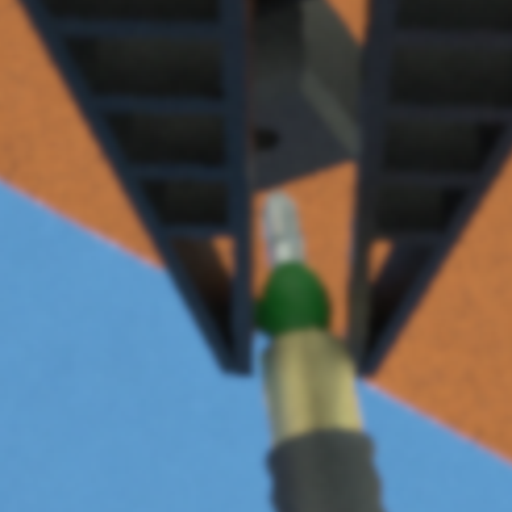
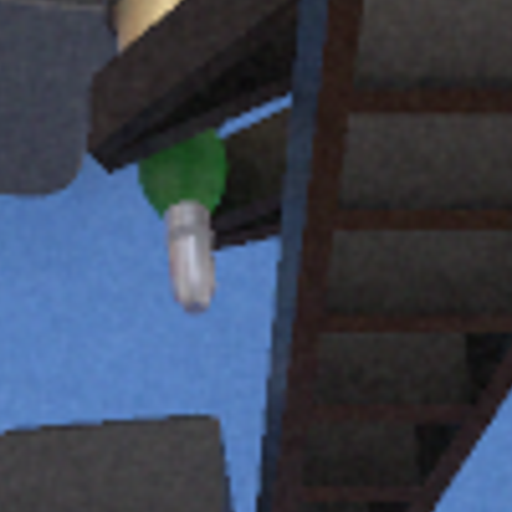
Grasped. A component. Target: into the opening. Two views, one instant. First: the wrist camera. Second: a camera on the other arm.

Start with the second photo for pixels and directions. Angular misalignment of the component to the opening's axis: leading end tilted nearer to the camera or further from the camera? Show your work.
Leading end at (196, 309)
20 mm back along its center line: (175, 99)
If it were straight, that would be at (189, 111)
The difference has a component of 13.5 px nearer to the camera
At about 8.34 px/mm, that's 13.5 / 8.34 = 1.6 mm
Its back end leans asin(1.6 / 20) = 5° that way, so its leading end points further from the camera
=> Further

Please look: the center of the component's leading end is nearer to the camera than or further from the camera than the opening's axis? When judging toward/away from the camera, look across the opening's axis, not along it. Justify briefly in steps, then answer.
The second photo: leading end at (196, 309), opening at (139, 471)
The first photo: leading end at (276, 196), opening at (260, 140)
Let g be the gap along the axis, d the offset away from the second photo's camera, and s the offset to the right in the second photo
s ≈ 4.7 mm
In the second photo it looks 12.6 mm out along the axis: 0.85 g - 0.53 d + 0.01 s = 12.6
In the first photo it looks 1.3 mm across the axis (right is positive): -0.85 d - 0.53 s = 1.3
Solving: g = 12.0 mm, d = -4.5 mm
=> Nearer

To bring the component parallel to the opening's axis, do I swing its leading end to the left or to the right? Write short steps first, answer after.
Leading end at (196, 309)
20 mm back along its center line: (175, 99)
If it were straight, that would be at (189, 111)
The difference has a component of 14.1 px to the left
At about 12.13 px/mm, that's 14.1 / 12.13 = 1.2 mm
Its back end leans asin(1.2 / 20) = 3° that way, so its leading end points to the right
=> Left

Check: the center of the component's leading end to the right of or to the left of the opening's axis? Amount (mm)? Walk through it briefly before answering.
Leading end at (196, 309), opening at (139, 471)
Gap along the axis ≈ 12.0 mm
Pushed straight in, it lands at (200, 438)
Its miss has a component of 61.5 px to the right
Scale that way ≈ 13.0 px/mm
Offset = 61.5 / 13.0 = 4.7 mm
=> 4.7 mm right
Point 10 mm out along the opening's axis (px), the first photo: (264, 217)
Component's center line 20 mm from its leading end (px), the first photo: (305, 369)
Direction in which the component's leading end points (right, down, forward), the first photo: [-0.15, -0.85, 0.50]
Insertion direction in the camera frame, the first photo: [-0.06, -0.86, 0.51]
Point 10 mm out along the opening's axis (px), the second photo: (137, 365)
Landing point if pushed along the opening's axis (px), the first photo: (272, 102)
